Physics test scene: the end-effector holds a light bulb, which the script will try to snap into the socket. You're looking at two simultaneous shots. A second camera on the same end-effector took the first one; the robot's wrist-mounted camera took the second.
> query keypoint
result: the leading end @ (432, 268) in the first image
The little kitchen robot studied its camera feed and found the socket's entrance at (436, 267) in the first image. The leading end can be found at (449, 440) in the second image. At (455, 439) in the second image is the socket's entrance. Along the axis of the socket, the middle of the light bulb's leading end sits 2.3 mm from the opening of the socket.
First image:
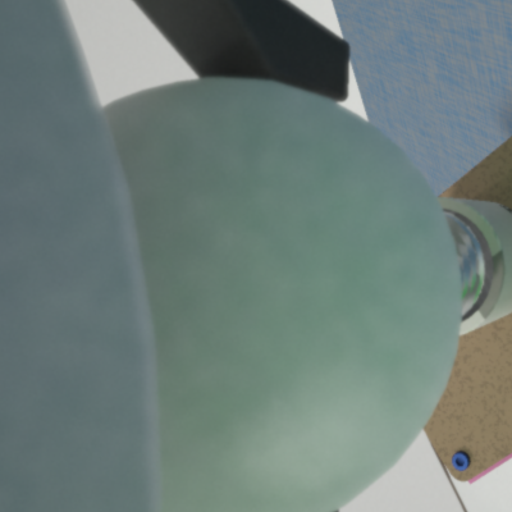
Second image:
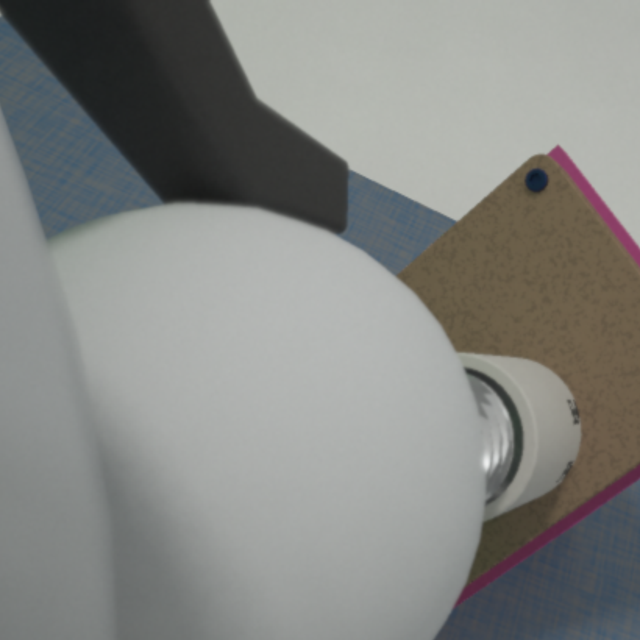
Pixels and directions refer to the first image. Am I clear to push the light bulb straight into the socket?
Yes. It's lined up and straight, so guide it straight in.
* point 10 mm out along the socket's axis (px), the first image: (417, 270)
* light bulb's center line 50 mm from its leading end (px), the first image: (288, 293)
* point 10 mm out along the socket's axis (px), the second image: (431, 443)
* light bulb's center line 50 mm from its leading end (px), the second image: (274, 467)
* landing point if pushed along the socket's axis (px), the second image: (455, 439)
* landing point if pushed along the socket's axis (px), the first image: (436, 267)
